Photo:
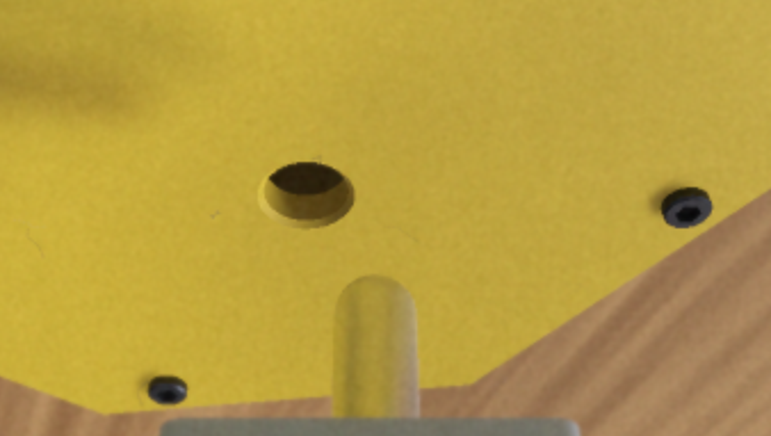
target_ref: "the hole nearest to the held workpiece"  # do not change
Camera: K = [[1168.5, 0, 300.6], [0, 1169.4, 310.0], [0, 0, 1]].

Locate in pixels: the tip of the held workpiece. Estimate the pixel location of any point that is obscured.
(375, 284)

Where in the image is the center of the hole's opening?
(306, 196)

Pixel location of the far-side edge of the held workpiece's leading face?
(375, 295)

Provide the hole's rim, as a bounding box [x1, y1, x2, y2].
[263, 166, 348, 224]

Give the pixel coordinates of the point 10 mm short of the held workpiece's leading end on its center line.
(375, 389)

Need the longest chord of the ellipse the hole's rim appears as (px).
85

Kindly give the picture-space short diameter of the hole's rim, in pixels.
58

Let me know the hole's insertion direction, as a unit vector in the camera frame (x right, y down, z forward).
[0.00, -0.79, 0.61]

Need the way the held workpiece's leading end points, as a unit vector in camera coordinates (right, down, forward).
[0.04, -0.79, 0.61]

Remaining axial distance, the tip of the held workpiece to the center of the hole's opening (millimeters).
16 mm

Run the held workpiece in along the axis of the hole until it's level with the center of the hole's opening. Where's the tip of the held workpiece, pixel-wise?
(367, 139)

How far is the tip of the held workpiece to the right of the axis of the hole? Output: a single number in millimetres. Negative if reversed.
6

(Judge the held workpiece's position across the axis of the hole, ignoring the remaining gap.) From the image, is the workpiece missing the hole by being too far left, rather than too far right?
No

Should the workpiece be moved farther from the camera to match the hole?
Yes

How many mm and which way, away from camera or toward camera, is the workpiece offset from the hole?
7 mm toward the camera.

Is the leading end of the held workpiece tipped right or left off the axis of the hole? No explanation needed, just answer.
Right

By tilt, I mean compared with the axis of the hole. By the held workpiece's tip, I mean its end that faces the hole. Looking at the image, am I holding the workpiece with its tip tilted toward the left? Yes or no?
No
